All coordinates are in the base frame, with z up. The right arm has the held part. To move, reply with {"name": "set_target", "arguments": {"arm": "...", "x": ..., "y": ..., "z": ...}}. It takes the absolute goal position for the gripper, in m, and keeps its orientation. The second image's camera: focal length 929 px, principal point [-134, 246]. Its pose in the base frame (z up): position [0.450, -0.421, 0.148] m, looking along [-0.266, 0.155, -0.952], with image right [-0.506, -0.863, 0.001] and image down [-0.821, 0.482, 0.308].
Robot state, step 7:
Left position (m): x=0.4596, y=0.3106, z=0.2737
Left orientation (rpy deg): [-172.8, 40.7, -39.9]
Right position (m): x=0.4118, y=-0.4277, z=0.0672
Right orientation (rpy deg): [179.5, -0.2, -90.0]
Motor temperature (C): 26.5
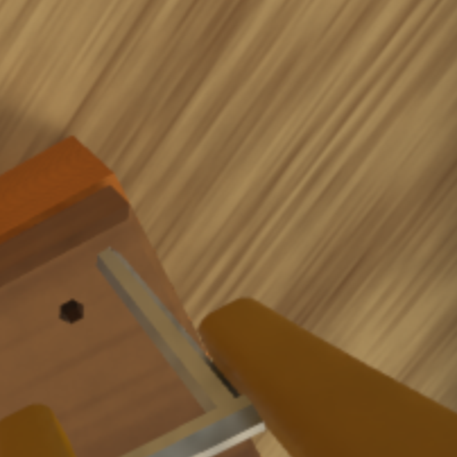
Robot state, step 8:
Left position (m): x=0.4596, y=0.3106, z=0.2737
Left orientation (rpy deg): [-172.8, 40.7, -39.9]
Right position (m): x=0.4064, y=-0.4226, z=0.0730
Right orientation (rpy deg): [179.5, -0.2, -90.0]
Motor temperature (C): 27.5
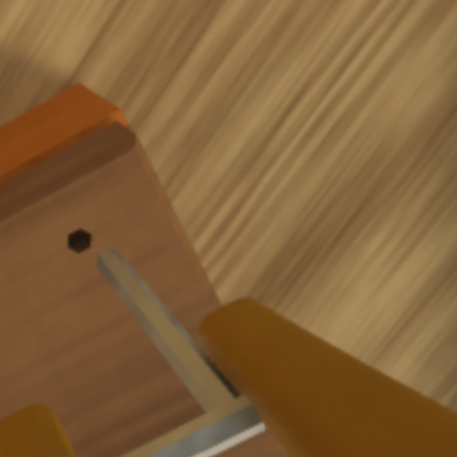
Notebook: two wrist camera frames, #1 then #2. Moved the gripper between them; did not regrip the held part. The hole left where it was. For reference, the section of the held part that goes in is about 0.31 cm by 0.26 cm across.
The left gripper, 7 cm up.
{"name": "set_target", "arguments": {"arm": "left", "x": 0.4596, "y": 0.3106, "z": 0.3437}}
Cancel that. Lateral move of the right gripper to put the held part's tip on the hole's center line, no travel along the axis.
{"name": "set_target", "arguments": {"arm": "right", "x": 0.4060, "y": -0.4213, "z": 0.0730}}
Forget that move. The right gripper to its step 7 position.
{"name": "set_target", "arguments": {"arm": "right", "x": 0.4118, "y": -0.4277, "z": 0.0672}}
